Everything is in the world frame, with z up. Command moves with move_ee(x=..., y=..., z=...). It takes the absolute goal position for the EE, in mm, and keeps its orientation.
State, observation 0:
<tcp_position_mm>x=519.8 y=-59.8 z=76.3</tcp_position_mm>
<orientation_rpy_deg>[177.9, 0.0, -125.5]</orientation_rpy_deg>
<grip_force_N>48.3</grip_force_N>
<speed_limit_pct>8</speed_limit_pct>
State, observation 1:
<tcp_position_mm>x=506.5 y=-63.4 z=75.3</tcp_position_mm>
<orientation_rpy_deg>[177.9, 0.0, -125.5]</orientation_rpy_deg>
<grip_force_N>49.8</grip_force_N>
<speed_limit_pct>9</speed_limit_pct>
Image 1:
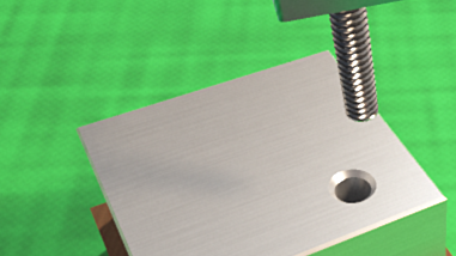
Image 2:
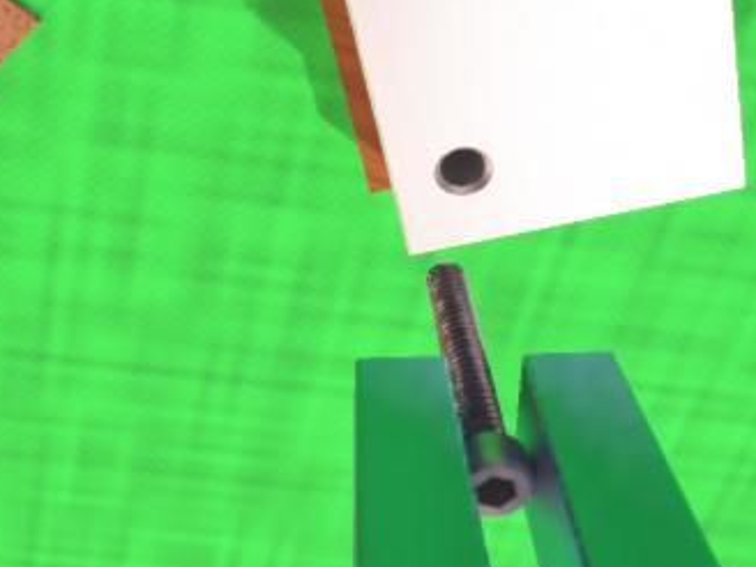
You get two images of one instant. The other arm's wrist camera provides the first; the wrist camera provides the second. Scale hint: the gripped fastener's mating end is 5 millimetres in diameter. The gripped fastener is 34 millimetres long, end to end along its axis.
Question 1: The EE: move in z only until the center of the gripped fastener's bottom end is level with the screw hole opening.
move_ee(x=506.5, y=-63.4, z=56.1)
